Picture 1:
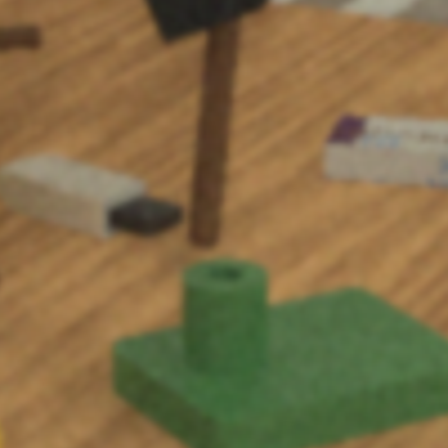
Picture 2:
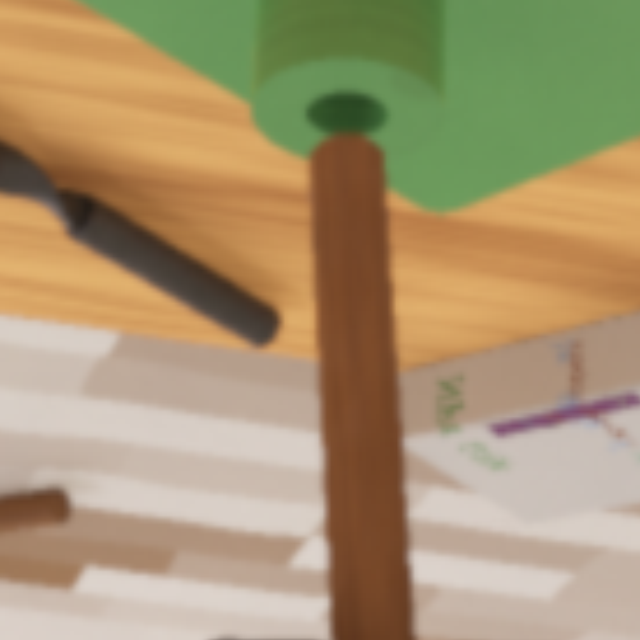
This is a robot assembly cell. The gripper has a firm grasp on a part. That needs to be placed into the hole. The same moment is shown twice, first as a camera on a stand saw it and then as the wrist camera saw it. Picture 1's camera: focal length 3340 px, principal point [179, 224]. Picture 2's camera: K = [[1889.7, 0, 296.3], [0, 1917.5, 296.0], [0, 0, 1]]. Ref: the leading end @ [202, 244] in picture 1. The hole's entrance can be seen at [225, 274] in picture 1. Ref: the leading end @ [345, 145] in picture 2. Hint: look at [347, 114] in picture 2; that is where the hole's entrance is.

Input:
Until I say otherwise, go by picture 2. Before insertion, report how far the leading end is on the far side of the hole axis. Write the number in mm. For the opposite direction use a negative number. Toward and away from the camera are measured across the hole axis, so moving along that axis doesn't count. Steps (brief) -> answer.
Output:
Picture 2: leading end at [345, 145], hole at [347, 114]
Picture 1: leading end at [202, 244], hole at [225, 274]
Let g be the gap along the axis, d the offset away from picture 2's camera, and s the offset to the right in picture 2
s ≈ -0.1 mm
In picture 2 it looks 2.5 mm out along the axis: 0.84 g + 0.54 d = 2.5
In picture 1 it looks -4.4 mm across the axis (right is positive): 0.97 d + 0.23 s = -4.4
Solving: g = 5.9 mm, d = -4.5 mm
Final answer: -4.5
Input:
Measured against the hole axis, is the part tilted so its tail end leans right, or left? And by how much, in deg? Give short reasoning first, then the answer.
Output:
Leading end at [345, 145]
30 mm back along its center line: [365, 501]
If it were straight, that would be at [334, 490]
The difference has a component of 32.0 px right
At about 13.17 px/mm, that's 32.0 / 13.17 = 2.4 mm
Its tail end leans asin(2.4 / 30) = 5° that way, so its leading end points left
Final answer: right, 5°
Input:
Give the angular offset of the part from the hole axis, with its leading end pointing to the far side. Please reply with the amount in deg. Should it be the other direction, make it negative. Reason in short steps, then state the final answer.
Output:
If it were straight, the part would be seen about 58° from end-on
It's seen about 63° from end-on
Its tail end leans 63 - 58 = 5° to the far side, so its leading end points to the near side
Final answer: -5
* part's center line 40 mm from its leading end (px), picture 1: [221, 46]
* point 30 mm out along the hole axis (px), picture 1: [224, 128]
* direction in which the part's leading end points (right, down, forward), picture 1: [-0.09, 0.95, 0.30]
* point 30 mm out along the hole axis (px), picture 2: [336, 441]
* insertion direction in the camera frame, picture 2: [0.04, -0.89, 0.45]
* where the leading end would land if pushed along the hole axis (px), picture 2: [347, 85]
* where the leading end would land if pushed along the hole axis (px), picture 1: [202, 272]
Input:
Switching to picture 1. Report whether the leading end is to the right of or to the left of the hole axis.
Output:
left
